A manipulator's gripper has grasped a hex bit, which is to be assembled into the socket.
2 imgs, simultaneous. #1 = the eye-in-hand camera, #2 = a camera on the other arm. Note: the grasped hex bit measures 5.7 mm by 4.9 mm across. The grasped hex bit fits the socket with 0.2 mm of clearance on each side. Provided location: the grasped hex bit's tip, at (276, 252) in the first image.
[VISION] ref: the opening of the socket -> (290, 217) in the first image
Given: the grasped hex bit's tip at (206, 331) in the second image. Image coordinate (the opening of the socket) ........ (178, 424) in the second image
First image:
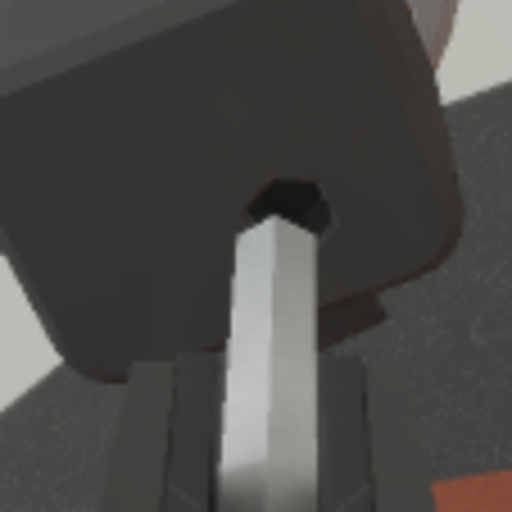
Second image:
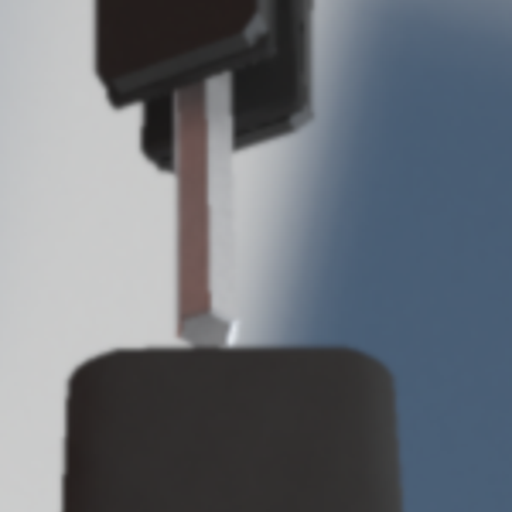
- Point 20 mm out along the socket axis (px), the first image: (292, 362)
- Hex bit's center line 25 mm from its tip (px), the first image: (269, 475)
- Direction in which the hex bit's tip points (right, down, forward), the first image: [0.01, -0.43, 0.90]
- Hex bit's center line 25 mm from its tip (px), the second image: (202, 120)
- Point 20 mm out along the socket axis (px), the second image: (179, 238)
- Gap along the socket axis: 9.7 mm
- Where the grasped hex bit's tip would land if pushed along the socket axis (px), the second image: (206, 424)
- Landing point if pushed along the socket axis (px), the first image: (276, 190)
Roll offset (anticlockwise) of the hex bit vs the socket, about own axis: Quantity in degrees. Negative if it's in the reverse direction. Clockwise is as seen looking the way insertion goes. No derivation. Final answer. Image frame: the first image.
-20.8
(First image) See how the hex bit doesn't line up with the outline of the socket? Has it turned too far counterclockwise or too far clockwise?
clockwise
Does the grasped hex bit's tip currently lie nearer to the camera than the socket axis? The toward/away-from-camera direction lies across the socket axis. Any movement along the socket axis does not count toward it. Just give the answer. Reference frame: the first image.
Yes
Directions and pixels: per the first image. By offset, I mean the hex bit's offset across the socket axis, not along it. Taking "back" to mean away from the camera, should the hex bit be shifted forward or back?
back
